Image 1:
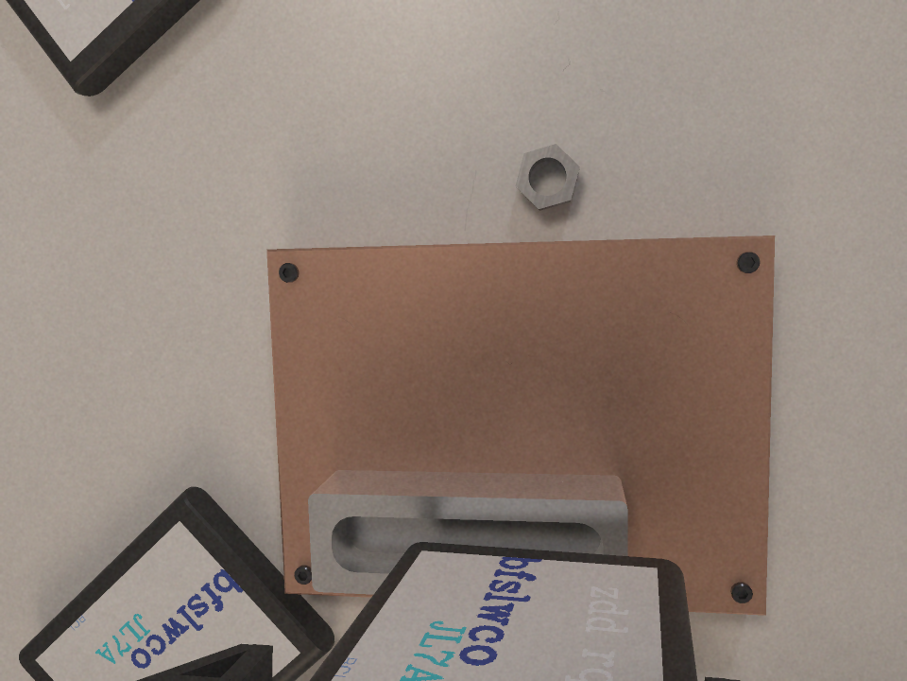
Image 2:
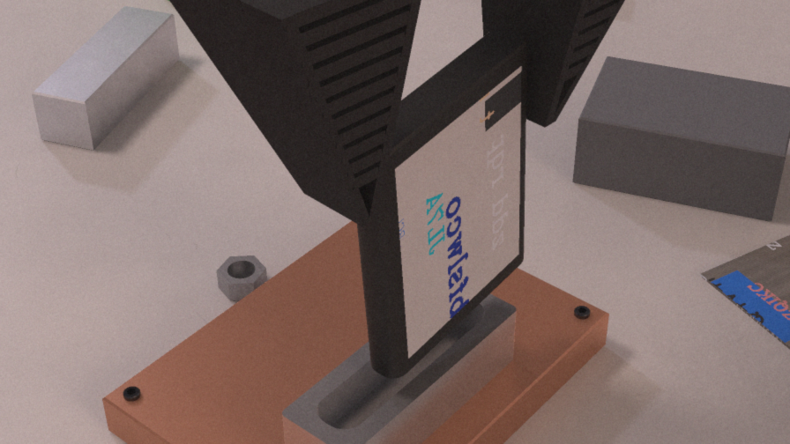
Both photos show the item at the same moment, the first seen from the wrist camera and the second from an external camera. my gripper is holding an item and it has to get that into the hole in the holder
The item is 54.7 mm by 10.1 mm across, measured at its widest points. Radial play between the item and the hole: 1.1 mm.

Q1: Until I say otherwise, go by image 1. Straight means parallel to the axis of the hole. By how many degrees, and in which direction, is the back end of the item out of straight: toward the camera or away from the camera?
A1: 1.9°, away from the camera

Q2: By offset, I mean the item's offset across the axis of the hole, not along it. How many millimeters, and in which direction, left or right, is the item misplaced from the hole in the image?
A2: 15.8 mm, right

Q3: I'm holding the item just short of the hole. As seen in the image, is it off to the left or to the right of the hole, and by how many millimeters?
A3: To the right, 15.8 mm

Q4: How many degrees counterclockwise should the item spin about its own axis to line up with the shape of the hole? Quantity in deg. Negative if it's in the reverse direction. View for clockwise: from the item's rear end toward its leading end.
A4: 0.0

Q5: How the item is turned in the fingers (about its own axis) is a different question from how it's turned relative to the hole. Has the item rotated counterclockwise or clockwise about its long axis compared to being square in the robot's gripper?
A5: counterclockwise

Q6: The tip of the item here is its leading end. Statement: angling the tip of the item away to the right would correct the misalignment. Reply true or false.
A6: false

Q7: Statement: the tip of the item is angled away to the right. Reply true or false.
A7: true
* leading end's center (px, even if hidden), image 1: (538, 573)
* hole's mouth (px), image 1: (463, 548)
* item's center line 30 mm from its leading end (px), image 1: (514, 654)
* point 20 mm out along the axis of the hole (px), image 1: (448, 591)
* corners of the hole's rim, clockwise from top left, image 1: (330, 515), (602, 523), (603, 582), (333, 571)
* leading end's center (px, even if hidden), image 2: (450, 309)
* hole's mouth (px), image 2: (404, 358)
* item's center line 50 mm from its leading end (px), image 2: (444, 156)
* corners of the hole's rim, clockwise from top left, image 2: (307, 411), (455, 290), (492, 310), (346, 435)
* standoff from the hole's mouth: 6.5 mm
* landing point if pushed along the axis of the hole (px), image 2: (449, 328)
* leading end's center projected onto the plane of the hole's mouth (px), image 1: (540, 559)
